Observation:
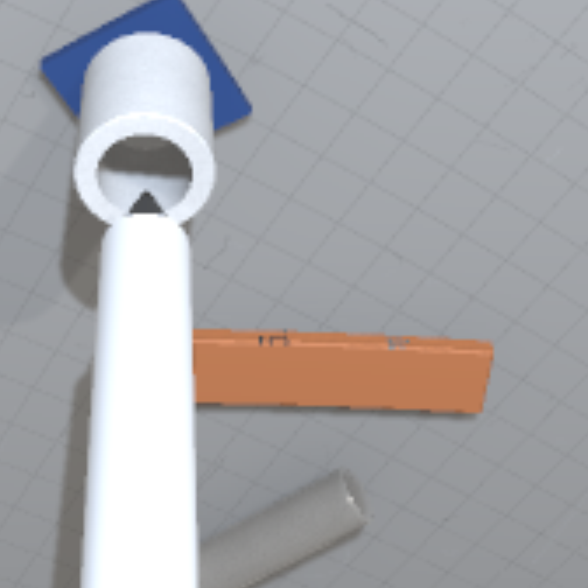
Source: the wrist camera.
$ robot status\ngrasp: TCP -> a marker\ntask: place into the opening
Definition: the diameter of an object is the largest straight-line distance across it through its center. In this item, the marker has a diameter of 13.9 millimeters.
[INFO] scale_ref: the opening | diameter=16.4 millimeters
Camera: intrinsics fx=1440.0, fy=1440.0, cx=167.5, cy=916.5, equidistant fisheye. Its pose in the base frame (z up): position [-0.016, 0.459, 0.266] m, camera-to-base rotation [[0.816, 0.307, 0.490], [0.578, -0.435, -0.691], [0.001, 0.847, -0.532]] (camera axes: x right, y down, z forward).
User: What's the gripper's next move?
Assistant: It's lined up and straight, so slide it straight in.

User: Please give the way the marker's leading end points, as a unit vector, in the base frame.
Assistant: [0.00, 0.00, -1.00]

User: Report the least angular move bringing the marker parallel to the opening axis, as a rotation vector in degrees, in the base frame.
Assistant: [0, 0, 0]

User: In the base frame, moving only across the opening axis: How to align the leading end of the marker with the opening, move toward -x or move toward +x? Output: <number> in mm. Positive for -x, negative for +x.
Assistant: 0

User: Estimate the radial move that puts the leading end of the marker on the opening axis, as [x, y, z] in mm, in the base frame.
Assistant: [0.1, -0.9, 0.0]

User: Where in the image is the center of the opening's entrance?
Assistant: [144, 175]

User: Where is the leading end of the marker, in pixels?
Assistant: [146, 194]

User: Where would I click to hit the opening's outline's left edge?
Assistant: [96, 174]

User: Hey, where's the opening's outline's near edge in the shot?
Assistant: [145, 134]

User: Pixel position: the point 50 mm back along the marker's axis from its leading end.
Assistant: [143, 363]

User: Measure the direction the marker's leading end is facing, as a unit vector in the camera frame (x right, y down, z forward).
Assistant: [0.00, -0.85, 0.53]

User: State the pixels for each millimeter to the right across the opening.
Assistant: 5.9

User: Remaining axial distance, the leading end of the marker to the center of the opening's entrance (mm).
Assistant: 8 mm

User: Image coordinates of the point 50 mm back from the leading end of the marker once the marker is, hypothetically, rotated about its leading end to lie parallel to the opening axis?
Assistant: [142, 364]

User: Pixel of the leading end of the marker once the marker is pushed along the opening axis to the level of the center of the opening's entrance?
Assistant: [147, 171]

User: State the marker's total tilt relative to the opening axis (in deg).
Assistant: 0°
